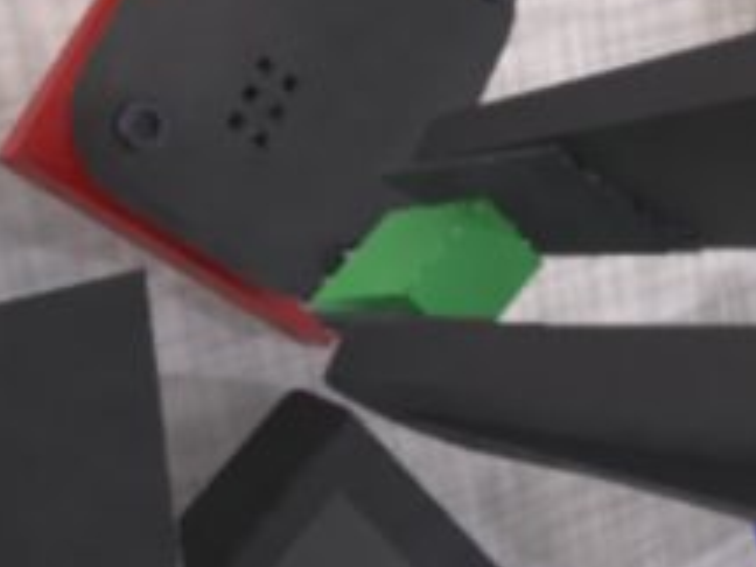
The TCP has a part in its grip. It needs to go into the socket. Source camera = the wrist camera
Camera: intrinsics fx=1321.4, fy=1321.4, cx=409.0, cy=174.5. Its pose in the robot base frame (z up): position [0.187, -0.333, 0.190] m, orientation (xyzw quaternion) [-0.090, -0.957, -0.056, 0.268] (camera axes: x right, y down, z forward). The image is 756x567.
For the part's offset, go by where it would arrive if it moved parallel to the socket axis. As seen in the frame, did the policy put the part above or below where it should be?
Below

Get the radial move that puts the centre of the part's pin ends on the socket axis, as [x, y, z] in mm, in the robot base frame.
[-2.5, -19.3, -1.8]

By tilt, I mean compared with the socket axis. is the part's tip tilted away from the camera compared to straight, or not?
yes

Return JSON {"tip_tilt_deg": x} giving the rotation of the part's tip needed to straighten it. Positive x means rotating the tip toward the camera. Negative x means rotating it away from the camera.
{"tip_tilt_deg": 6}

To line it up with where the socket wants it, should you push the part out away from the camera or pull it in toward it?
Pull in

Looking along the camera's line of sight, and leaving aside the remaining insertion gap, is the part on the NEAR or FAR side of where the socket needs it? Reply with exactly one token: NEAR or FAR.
FAR

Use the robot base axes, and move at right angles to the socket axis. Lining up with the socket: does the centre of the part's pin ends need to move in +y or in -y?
-y

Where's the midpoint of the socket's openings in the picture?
x=263, y=102

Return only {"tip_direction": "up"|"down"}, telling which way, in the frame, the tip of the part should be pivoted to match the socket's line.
{"tip_direction": "up"}

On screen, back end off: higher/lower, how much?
Higher, 5°

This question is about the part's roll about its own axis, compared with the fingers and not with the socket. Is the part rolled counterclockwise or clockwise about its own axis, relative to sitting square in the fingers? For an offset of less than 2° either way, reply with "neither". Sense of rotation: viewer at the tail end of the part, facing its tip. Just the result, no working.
clockwise

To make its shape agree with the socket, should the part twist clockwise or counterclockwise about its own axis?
counterclockwise

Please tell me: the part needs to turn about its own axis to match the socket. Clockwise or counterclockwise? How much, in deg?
17° counterclockwise

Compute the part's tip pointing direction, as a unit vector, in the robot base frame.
[-0.02, 0.18, -0.98]

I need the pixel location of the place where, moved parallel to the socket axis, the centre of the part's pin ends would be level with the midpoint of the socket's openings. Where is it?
x=279, y=286

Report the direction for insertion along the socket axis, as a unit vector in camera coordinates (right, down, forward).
[-0.57, 0.04, 0.82]

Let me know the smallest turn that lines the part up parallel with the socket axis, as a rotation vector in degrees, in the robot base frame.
[-6, -5, -1]

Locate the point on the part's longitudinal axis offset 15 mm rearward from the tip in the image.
x=411, y=283

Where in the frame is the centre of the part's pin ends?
x=338, y=290

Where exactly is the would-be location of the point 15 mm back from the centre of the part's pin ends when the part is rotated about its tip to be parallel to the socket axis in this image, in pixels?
x=427, y=295

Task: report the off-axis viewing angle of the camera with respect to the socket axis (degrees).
29
